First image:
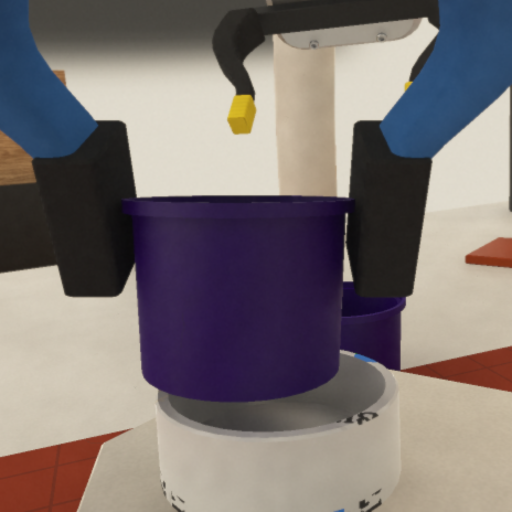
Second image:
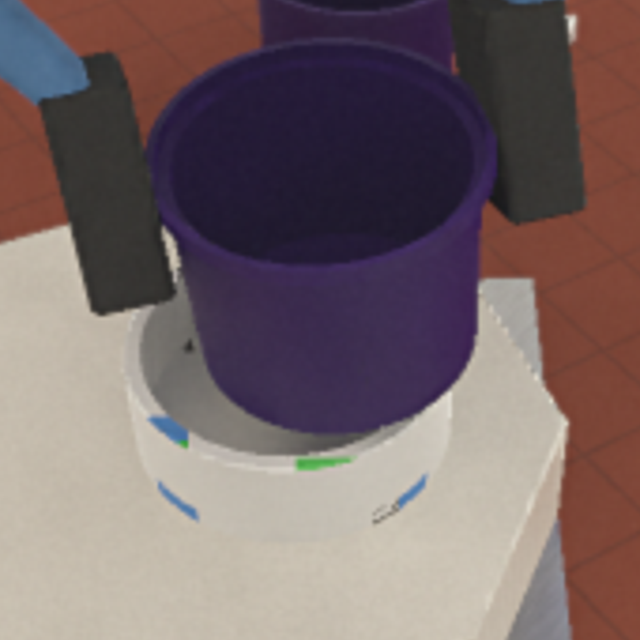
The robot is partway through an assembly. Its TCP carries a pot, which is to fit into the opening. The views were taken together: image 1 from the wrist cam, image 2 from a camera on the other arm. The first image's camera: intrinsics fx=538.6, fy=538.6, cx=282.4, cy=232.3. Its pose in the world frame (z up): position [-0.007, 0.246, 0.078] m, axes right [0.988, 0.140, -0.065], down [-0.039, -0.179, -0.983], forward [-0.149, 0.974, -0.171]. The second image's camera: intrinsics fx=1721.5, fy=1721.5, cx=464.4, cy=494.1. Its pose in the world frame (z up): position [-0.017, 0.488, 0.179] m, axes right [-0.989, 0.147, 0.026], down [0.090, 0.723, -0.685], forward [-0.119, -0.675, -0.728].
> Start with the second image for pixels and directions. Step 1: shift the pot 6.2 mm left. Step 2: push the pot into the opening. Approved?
Not yet. Tilt the pot's rear end 3 deg right, pivoting on its leading end. Then make that move, and guide it straight in.
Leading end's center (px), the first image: [241, 362]
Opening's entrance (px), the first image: [277, 381]
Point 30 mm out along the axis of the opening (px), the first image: [268, 204]
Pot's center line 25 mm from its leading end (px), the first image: [240, 217]
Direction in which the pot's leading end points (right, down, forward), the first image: [0.00, 1.00, 0.10]
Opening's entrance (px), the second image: [288, 343]
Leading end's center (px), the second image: [339, 329]
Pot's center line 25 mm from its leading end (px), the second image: [323, 170]
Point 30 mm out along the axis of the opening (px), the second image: [275, 150]
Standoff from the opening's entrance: 2.9 mm
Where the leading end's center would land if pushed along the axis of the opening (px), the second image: [340, 345]
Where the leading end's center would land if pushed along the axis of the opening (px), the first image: [242, 378]
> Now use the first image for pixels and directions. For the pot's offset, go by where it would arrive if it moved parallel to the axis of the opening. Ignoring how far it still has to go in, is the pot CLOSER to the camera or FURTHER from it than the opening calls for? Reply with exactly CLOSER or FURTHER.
FURTHER
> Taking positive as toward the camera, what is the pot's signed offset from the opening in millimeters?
-2.4 mm
